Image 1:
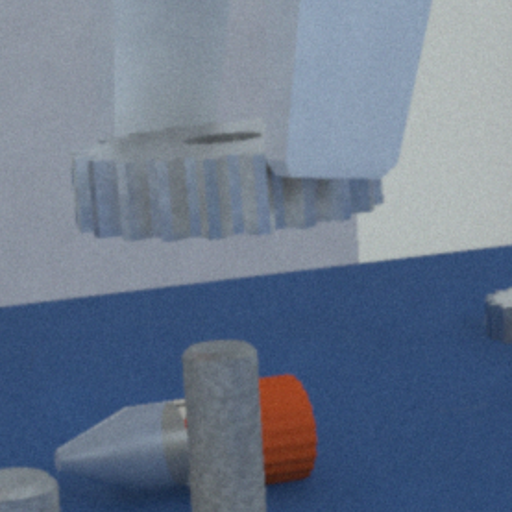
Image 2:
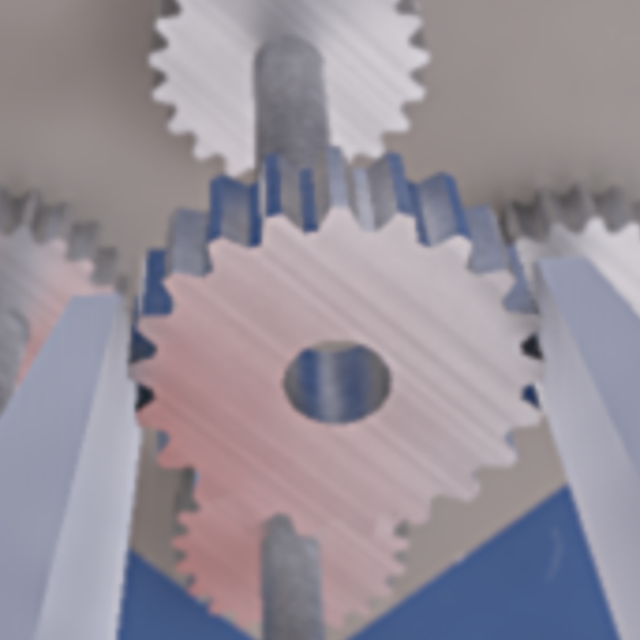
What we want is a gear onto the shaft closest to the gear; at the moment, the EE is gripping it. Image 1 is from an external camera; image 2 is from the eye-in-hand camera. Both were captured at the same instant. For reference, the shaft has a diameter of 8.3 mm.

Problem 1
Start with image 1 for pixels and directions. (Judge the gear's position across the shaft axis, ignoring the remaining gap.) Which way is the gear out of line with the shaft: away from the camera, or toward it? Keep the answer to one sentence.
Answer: It is out of line toward the camera.
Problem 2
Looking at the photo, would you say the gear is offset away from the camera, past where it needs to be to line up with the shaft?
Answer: No
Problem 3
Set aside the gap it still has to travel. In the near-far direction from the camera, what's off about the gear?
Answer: It's too near the camera.
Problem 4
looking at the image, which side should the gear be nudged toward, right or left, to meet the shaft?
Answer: left
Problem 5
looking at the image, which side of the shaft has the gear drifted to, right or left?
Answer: right
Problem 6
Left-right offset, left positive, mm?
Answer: -1.9 mm
